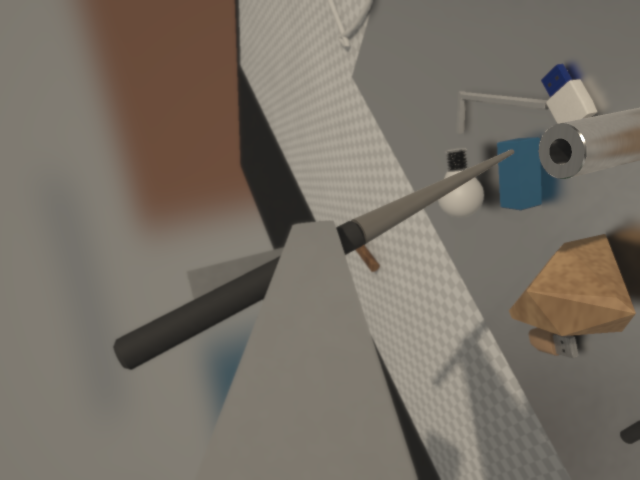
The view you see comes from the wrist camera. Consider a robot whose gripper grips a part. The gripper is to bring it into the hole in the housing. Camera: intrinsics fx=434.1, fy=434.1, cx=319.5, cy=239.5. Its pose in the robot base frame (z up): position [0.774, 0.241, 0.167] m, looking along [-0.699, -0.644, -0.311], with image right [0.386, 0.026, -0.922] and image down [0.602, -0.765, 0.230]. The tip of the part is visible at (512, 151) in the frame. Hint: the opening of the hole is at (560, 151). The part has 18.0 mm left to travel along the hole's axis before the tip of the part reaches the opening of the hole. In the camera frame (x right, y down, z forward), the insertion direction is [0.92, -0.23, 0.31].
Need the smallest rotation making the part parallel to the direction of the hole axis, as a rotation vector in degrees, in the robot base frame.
[-8, -9, 0]
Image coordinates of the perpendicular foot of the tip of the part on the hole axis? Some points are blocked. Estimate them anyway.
(513, 162)
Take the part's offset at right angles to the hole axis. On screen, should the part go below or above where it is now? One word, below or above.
below
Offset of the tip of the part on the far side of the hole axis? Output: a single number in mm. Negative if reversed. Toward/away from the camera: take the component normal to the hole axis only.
0
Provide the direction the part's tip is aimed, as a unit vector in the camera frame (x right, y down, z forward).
[0.84, -0.43, 0.32]
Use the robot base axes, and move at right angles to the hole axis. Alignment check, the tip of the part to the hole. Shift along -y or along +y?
-y
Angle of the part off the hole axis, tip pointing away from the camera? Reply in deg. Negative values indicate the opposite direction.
2
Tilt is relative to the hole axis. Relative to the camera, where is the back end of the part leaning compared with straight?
Toward the camera
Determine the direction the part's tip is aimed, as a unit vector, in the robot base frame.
[-0.16, 0.15, -0.98]
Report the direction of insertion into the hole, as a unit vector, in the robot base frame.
[0.00, 0.00, -1.00]
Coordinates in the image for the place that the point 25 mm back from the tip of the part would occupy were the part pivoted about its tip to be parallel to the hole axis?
(440, 167)
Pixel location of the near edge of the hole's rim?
(571, 149)
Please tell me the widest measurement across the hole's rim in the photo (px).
26
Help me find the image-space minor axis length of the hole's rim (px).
22
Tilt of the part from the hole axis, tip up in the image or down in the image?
Up
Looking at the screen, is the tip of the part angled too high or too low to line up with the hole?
Too high
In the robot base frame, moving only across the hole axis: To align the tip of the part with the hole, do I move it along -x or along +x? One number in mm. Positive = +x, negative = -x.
2
